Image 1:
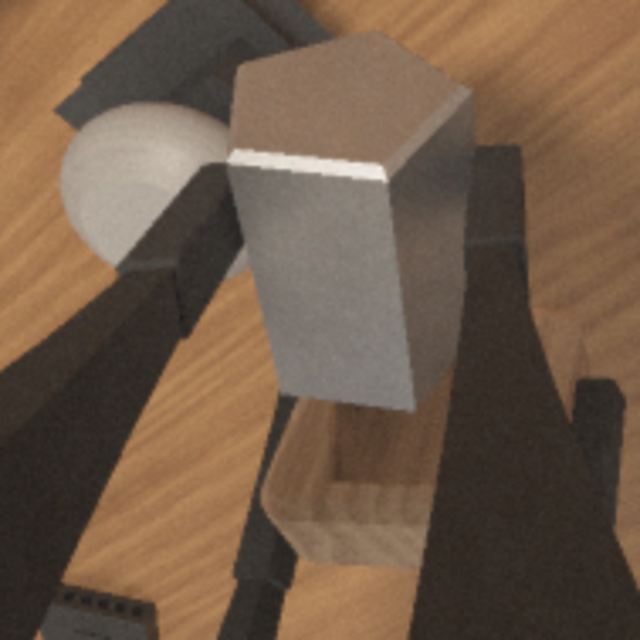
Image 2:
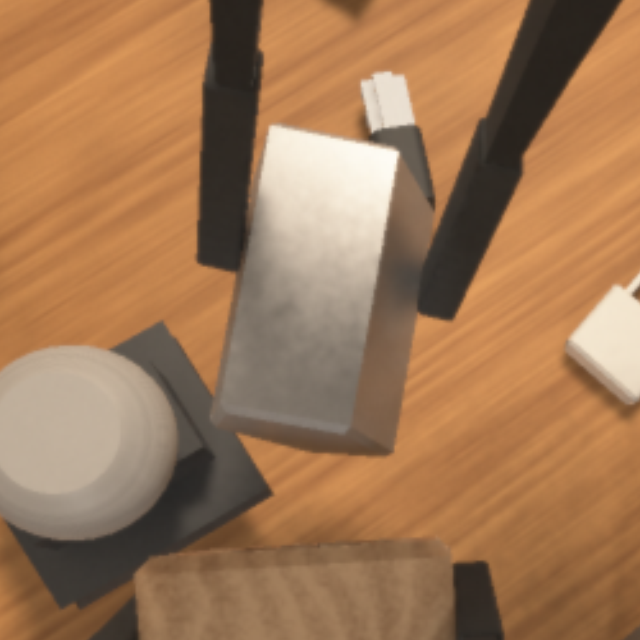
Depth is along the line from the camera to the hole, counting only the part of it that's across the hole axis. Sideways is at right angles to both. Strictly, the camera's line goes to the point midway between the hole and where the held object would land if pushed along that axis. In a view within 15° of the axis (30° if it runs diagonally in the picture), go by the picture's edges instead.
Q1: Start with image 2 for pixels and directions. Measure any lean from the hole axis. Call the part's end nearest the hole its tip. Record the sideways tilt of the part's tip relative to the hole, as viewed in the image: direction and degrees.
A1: Left, 14°
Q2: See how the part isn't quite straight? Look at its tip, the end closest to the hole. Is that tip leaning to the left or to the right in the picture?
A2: Left
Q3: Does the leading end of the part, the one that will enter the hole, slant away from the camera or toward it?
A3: toward
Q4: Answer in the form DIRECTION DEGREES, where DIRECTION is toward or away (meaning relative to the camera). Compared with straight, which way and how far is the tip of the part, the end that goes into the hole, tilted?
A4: toward 3
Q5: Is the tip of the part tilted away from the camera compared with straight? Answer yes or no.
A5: no
